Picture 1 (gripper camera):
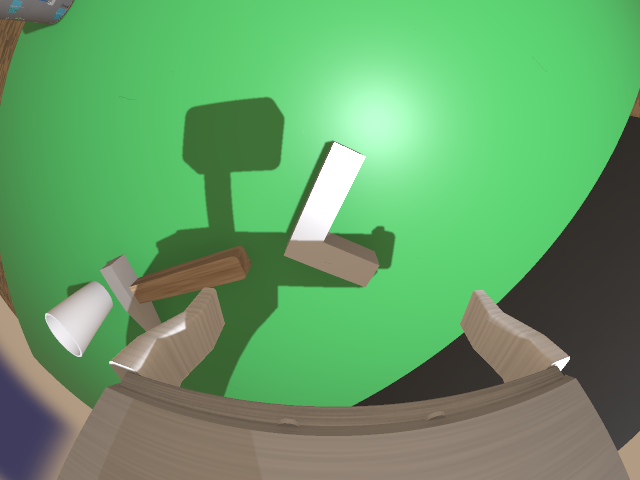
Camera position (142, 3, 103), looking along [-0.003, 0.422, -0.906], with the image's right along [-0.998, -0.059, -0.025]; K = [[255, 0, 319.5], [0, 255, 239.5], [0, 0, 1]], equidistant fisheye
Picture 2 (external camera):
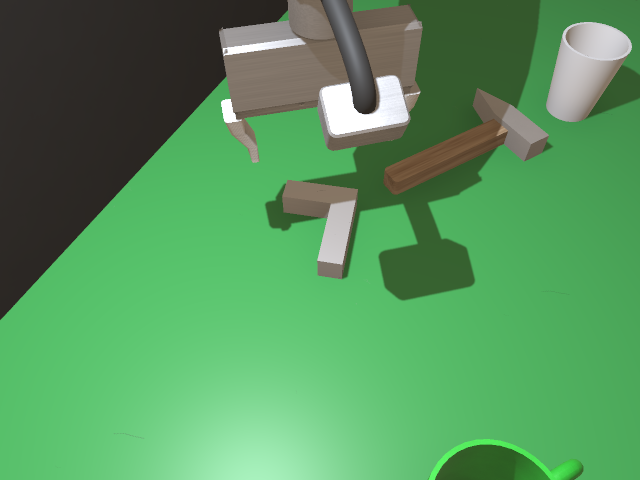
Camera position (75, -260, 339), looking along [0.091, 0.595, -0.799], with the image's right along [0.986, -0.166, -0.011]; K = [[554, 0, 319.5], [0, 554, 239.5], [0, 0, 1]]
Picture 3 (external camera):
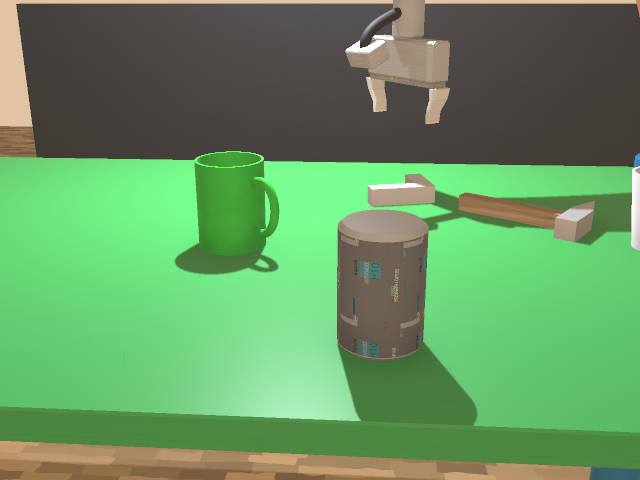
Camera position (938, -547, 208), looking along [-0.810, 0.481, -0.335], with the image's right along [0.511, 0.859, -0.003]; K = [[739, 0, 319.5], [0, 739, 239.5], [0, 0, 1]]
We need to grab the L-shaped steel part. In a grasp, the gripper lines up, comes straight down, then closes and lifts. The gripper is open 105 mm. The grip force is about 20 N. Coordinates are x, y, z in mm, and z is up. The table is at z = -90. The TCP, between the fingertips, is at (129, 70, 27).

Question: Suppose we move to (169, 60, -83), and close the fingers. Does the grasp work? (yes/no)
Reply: yes

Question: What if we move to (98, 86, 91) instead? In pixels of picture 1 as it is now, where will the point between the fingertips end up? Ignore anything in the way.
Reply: (450, 479)

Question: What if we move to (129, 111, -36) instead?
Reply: (335, 298)
